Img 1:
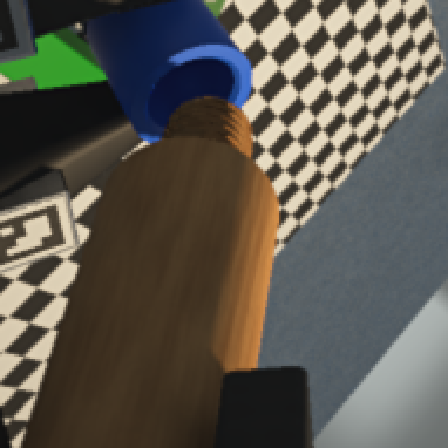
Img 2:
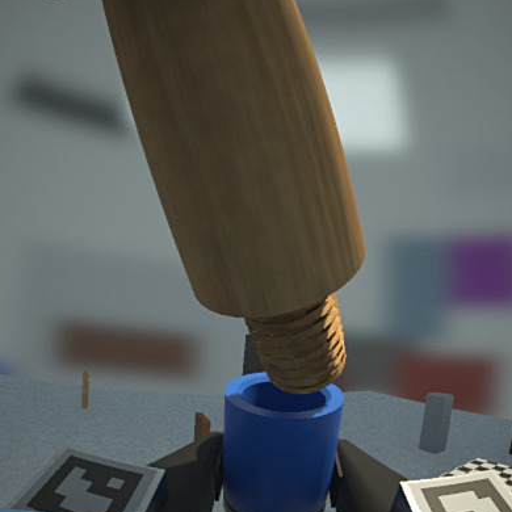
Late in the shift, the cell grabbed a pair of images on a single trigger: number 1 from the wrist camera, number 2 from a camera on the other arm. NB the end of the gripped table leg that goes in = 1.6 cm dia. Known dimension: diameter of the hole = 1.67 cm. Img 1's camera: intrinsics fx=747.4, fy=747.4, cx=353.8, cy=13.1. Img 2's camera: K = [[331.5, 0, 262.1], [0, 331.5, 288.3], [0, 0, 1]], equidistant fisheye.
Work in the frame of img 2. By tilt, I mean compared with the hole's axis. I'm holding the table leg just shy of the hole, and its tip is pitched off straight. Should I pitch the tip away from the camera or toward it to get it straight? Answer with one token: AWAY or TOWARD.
TOWARD

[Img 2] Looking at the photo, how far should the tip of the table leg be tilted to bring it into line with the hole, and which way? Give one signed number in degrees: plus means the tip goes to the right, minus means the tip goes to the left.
-14°

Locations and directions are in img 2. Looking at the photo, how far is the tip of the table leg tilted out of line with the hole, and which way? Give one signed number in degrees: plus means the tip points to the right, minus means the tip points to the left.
14°
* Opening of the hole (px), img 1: x=194, y=97
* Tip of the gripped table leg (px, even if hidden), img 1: x=209, y=133
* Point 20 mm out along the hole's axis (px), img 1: x=243, y=173
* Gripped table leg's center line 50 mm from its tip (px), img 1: x=158, y=350
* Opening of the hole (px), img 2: x=284, y=391
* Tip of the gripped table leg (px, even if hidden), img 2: x=306, y=363
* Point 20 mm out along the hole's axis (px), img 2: x=291, y=290
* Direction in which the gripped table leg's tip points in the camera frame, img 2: [0.27, 0.79, 0.55]
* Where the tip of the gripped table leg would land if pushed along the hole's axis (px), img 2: x=303, y=392
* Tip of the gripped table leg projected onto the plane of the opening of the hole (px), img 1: x=195, y=111

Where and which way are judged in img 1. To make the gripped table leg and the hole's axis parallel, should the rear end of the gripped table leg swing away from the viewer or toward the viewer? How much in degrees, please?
Away, 28 deg

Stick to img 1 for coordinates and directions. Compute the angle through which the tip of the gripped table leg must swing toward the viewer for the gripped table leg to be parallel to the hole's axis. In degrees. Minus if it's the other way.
28
